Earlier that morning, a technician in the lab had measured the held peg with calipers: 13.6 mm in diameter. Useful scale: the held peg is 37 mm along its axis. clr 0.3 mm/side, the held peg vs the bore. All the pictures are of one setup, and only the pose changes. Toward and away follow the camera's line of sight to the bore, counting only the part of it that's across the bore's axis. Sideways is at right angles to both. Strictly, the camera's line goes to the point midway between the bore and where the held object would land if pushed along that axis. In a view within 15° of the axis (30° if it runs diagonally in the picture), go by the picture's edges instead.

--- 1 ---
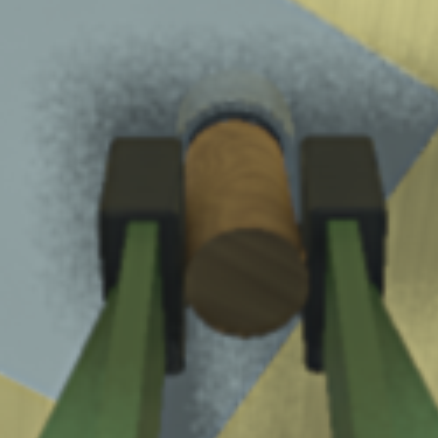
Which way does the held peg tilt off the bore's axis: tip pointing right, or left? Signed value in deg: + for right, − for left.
-2.3
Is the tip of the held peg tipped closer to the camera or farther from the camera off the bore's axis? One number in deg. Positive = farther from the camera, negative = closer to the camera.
+1.3
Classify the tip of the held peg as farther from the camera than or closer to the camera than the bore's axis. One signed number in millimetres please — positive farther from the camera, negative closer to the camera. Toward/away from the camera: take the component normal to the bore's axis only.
-1.9

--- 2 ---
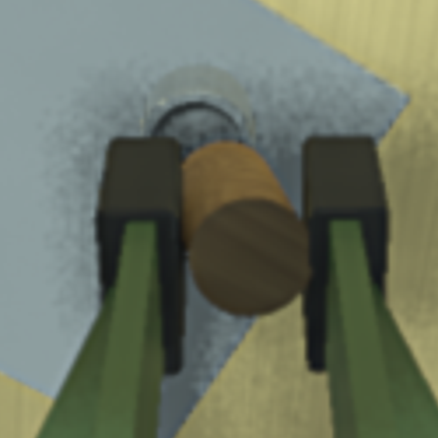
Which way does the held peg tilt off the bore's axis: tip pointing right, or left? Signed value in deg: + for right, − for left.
-4.3
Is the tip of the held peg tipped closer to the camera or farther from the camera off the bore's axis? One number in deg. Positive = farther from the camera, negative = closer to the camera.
+10.0
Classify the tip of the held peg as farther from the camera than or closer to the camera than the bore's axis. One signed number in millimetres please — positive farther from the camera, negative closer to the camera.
-0.7

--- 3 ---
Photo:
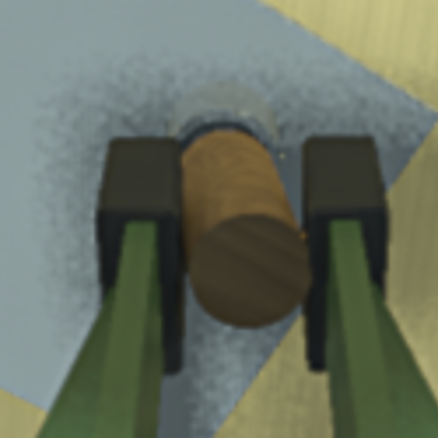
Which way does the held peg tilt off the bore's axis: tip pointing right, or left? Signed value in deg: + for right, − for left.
-4.5
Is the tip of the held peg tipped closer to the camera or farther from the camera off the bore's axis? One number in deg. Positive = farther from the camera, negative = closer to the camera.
+4.9
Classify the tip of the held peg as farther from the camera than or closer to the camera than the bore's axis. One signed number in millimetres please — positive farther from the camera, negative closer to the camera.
-2.4

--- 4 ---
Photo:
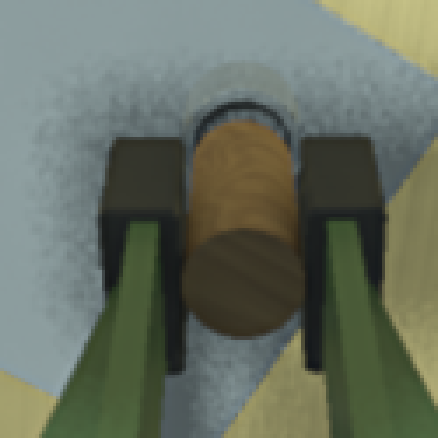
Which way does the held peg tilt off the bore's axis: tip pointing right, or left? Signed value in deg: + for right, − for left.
0.0
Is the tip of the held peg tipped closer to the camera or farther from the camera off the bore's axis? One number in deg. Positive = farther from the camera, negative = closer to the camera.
0.0
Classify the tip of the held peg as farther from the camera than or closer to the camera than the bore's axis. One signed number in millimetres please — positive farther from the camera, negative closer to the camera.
0.0

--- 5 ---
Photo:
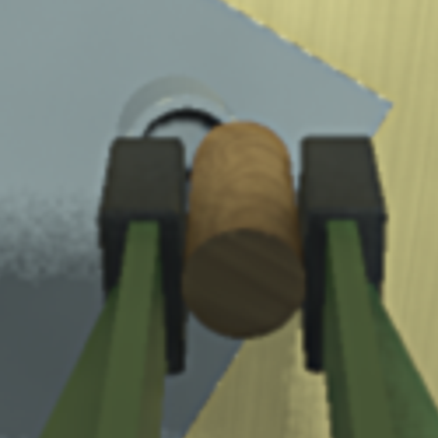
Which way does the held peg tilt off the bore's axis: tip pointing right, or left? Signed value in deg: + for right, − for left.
+10.0
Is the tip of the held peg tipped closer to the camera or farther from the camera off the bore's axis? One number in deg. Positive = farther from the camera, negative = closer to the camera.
-0.7

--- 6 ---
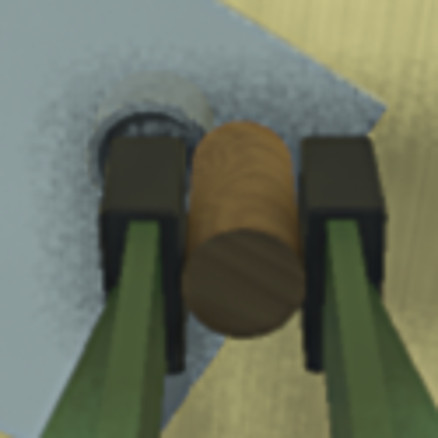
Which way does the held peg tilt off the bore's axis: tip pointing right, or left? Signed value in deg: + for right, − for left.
0.0
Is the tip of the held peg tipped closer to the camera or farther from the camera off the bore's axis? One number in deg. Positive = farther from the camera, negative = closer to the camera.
0.0

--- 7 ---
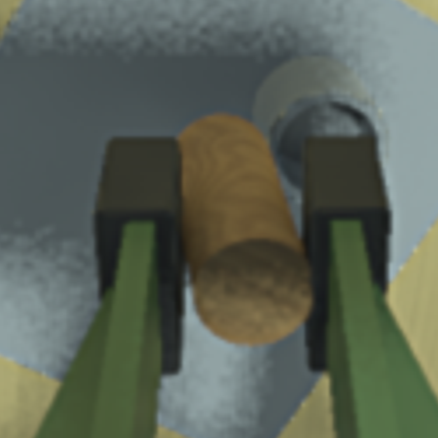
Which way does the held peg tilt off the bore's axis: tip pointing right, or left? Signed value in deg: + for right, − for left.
0.0
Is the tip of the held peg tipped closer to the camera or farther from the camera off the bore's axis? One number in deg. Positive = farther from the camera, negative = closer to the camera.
0.0

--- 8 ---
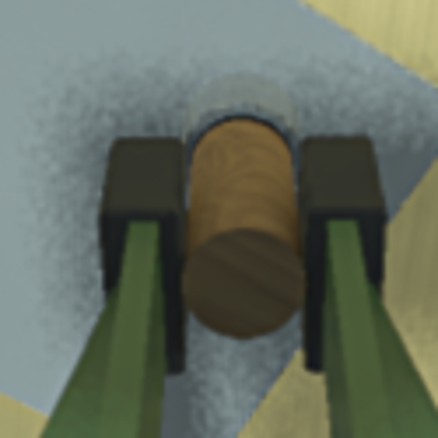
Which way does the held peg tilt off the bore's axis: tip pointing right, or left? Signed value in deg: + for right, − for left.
-0.2
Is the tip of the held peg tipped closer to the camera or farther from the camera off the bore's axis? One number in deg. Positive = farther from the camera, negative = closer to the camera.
0.0
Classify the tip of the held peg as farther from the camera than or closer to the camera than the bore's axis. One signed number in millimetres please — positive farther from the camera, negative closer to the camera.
-0.1
